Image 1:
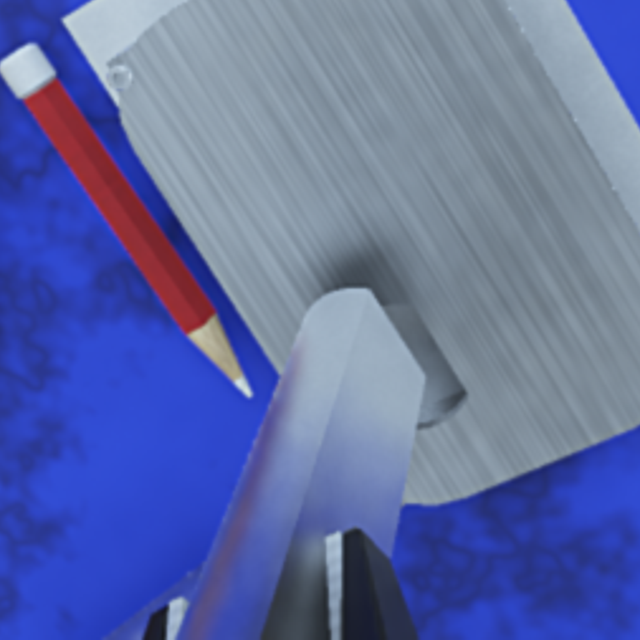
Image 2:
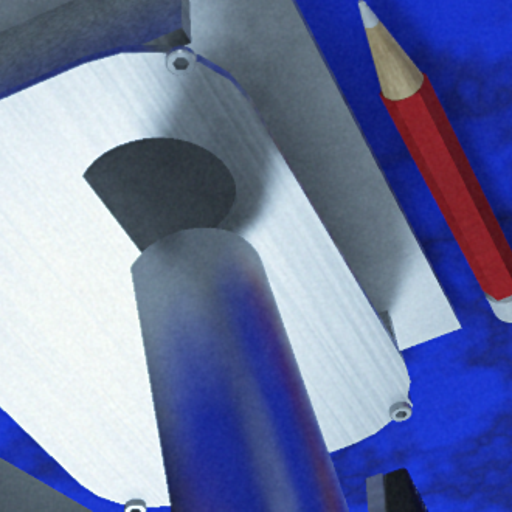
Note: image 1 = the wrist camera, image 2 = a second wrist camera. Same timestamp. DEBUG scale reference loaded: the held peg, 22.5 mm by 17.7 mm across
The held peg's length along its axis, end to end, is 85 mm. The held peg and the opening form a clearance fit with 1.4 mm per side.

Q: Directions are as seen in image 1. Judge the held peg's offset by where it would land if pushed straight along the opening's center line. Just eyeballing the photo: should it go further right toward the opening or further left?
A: It should go further right.
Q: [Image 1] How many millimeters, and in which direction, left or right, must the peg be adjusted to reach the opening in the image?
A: 6.7 mm, right
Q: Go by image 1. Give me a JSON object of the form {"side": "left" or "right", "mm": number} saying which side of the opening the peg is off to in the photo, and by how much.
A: {"side": "left", "mm": 6.7}
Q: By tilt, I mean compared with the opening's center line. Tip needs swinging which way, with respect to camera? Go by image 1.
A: Away from the camera.
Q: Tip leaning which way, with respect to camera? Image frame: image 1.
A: Toward the camera.
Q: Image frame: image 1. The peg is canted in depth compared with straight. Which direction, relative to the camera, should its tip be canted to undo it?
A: Away from the camera
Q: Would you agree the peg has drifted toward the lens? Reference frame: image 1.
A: Yes
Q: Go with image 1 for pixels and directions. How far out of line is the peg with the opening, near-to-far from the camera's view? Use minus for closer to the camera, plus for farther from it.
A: -9.4 mm
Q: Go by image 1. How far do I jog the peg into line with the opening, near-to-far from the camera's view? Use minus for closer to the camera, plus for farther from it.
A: +9.4 mm
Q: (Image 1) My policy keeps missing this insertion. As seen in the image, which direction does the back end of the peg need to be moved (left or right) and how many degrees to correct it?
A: Right, 7 degrees
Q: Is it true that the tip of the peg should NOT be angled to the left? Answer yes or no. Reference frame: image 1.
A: no
